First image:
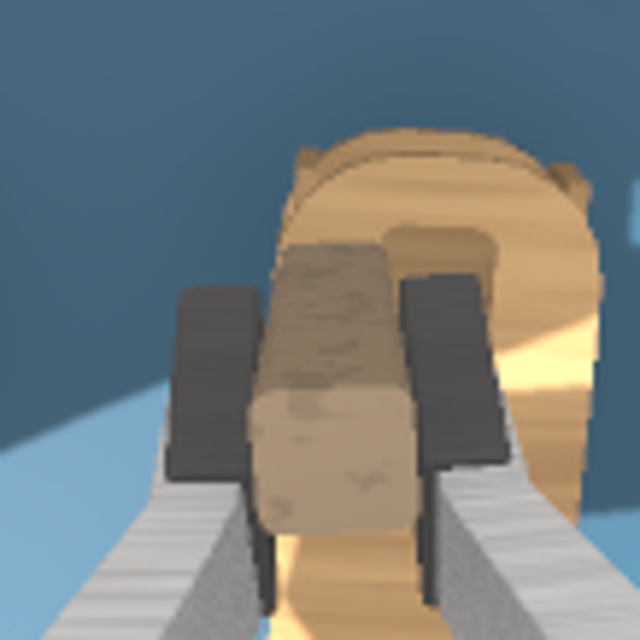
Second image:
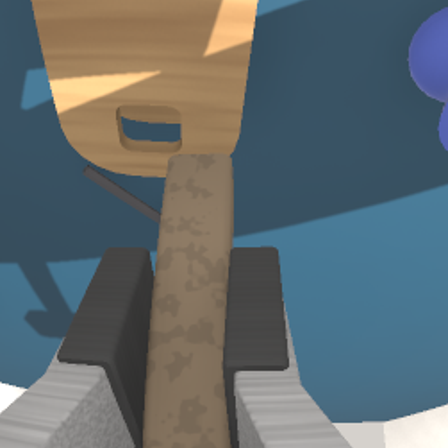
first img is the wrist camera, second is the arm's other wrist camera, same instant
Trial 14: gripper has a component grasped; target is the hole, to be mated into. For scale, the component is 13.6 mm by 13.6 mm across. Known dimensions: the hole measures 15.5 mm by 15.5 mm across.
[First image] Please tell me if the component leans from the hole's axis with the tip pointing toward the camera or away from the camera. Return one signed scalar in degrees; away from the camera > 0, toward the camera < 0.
2
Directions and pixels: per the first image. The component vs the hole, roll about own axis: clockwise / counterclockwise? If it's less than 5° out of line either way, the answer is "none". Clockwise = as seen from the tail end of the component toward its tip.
counterclockwise
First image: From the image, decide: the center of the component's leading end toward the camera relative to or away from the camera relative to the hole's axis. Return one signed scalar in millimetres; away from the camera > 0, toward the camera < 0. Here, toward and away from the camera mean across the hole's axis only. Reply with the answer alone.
-4
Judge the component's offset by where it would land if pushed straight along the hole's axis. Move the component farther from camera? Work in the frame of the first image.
Yes
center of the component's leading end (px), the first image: x=335, y=293
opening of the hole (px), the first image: x=435, y=281
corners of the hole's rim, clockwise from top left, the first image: x=381, y=223, x=498, y=229, x=489, y=337, x=373, y=332
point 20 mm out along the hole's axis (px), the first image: x=448, y=323
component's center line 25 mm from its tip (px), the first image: x=335, y=349
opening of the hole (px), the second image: x=149, y=129
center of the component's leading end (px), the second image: x=202, y=174
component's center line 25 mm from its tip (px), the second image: x=195, y=279
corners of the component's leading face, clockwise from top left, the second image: x=166, y=154, x=231, y=153, x=234, y=192, x=176, y=193
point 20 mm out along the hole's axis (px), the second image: x=135, y=197
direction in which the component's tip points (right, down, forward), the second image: [-0.02, -0.82, 0.57]
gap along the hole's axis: 12 mm
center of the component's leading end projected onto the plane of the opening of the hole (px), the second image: x=205, y=135
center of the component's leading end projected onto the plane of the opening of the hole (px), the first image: x=334, y=269
